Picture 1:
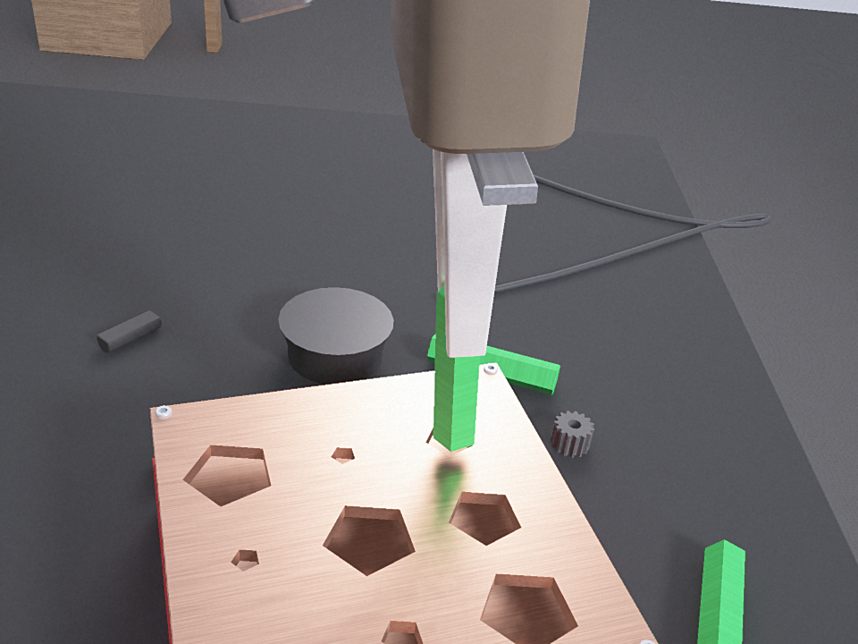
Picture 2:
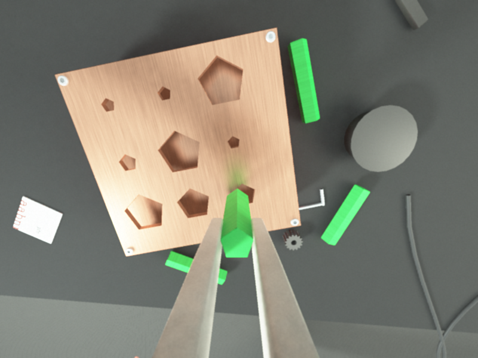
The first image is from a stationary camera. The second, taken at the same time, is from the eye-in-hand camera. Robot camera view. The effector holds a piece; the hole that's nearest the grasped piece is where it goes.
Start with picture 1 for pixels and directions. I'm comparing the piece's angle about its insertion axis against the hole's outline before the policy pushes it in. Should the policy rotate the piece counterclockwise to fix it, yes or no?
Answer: Yes.
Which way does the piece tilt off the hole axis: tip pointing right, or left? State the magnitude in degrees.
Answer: Right, 3.8°
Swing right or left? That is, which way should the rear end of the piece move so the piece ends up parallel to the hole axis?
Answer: Right
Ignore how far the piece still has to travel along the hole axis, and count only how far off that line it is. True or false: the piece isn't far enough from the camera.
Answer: True
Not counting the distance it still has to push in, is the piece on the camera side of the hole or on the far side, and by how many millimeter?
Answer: On the camera side, 5.7 mm.
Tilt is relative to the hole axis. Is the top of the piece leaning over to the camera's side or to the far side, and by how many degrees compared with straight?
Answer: To the camera's side, 1.7 degrees.
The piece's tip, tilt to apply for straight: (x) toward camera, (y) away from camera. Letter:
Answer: x
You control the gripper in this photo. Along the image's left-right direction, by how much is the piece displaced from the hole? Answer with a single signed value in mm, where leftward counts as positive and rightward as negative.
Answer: -2.3 mm
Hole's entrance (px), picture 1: (449, 438)
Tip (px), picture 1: (454, 437)
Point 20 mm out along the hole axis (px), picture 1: (453, 404)
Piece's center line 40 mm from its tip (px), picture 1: (458, 365)
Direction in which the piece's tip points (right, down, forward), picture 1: [-0.02, 0.80, 0.61]
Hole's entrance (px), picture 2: (244, 195)
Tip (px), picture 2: (237, 198)
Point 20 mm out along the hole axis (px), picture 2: (245, 204)
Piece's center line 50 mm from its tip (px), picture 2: (237, 223)
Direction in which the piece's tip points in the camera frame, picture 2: [0.00, -0.22, 0.98]
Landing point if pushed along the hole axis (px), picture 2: (237, 196)
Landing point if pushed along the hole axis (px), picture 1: (453, 448)
